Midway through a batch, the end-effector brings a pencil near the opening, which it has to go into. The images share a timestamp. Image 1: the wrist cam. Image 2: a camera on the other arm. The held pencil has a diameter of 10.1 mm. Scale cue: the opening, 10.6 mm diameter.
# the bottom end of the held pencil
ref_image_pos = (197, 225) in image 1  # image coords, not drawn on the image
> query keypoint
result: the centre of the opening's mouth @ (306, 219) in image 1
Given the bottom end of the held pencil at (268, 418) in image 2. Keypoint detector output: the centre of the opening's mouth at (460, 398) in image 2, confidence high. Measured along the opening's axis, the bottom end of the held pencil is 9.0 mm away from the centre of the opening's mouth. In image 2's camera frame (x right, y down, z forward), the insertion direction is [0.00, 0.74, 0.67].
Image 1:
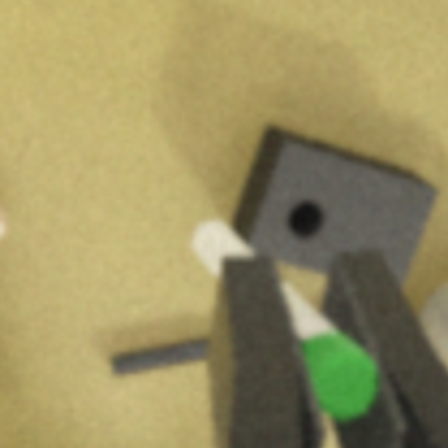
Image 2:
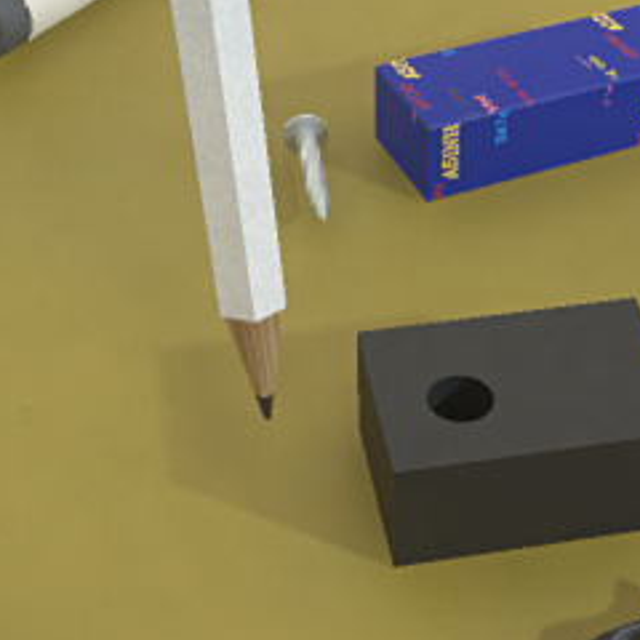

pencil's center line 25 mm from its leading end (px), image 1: (215, 244)
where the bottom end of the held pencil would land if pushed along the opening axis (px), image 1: (191, 215)
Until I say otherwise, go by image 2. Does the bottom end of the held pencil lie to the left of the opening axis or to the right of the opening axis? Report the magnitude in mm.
29 mm left
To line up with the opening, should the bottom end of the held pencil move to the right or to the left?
right
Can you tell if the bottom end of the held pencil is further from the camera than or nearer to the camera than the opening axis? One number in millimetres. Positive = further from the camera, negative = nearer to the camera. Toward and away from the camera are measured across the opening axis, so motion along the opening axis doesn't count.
-13
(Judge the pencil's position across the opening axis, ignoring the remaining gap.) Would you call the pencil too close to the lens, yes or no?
Yes
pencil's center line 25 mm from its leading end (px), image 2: (247, 271)
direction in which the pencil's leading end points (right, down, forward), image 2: [0.06, 0.81, 0.59]
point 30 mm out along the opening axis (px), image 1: (337, 255)
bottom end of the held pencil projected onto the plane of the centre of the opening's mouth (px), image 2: (271, 460)
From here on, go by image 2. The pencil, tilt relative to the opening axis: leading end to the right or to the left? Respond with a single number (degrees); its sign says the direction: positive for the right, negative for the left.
3
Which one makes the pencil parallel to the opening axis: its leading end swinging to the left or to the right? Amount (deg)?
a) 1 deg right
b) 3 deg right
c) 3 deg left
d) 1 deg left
c
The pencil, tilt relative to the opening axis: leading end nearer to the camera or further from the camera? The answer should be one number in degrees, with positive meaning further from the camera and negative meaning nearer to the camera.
-6
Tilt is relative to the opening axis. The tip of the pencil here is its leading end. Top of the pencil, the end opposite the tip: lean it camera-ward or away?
Camera-ward
